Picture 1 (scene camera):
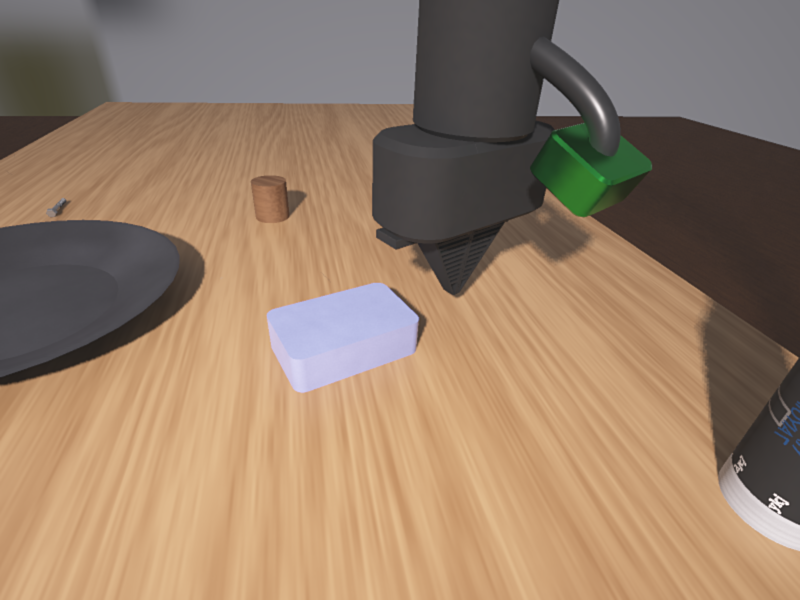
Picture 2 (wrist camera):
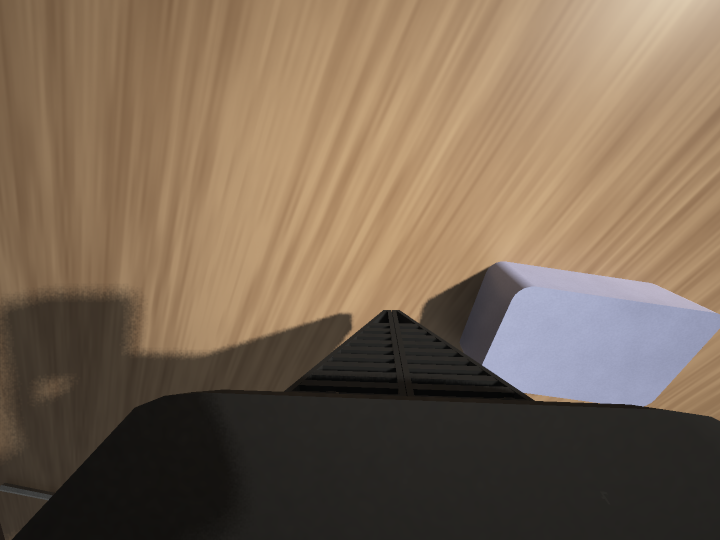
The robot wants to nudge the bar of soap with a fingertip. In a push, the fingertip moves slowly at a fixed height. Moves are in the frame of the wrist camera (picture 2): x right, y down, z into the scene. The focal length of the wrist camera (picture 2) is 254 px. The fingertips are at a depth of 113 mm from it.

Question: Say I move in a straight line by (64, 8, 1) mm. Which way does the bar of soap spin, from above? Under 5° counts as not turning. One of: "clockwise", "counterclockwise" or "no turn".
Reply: no turn

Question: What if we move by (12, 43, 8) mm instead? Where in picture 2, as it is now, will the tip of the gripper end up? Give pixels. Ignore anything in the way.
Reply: (414, 406)

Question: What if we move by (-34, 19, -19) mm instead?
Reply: (305, 380)

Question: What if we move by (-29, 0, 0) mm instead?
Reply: (326, 319)
